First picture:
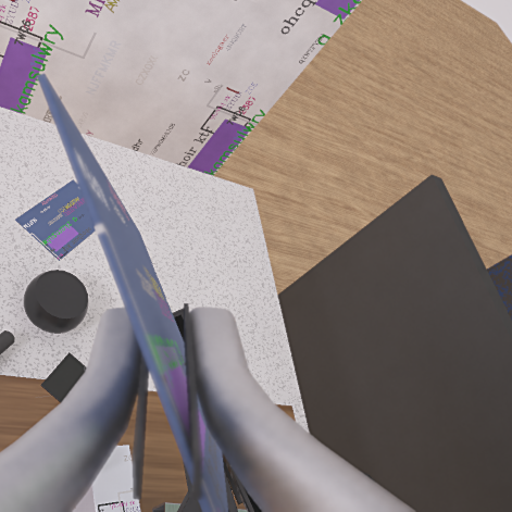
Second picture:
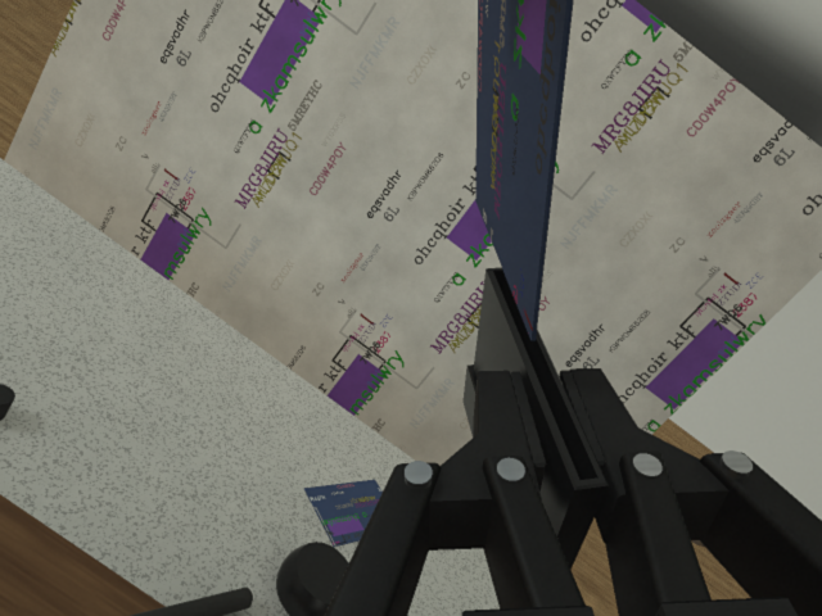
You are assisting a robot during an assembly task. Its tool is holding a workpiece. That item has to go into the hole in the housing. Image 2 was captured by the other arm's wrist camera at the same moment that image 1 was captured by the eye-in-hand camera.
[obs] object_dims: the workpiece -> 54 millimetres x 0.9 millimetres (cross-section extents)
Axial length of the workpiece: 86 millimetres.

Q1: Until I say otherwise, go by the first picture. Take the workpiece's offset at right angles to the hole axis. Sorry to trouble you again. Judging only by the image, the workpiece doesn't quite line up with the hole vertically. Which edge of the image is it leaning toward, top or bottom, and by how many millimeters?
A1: Top, 22.2 mm
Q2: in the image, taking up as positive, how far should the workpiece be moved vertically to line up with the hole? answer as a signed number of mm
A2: -22.2 mm
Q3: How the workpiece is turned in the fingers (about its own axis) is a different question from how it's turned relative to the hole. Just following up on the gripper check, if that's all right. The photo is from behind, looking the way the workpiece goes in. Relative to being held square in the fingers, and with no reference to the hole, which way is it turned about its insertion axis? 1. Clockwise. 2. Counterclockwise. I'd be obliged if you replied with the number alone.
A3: 2
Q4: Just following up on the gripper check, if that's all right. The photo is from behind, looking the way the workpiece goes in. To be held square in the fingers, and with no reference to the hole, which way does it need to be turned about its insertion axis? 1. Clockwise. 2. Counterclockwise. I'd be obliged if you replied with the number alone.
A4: 1
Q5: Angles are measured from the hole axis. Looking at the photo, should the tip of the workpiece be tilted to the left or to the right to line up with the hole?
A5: To the left.
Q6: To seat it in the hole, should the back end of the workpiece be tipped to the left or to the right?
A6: right
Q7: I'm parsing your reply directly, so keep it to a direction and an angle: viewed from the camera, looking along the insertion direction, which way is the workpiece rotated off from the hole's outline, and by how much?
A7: clockwise 2°
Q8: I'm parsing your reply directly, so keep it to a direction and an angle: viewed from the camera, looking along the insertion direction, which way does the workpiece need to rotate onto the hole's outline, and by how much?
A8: counterclockwise 2°
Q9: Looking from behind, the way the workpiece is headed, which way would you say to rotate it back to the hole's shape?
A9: Counterclockwise.
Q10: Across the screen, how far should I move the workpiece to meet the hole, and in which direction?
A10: 11.1 mm to the right
